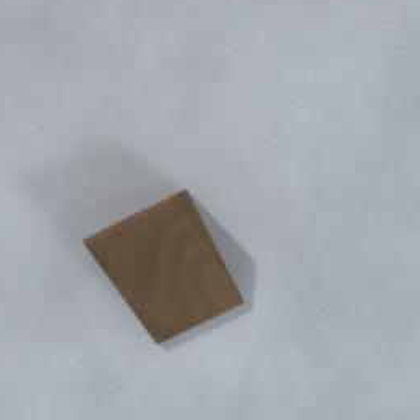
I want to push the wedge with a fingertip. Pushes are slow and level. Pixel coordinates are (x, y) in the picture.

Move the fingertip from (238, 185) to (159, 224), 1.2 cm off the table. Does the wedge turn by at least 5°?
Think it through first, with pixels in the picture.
In the picture, it goes mostly left.
The center of mass is at (160, 256).
The push's line passes above the center of mass.
Pushing left, above the center of mass, turns it counterclockwise.
Answer: Yes
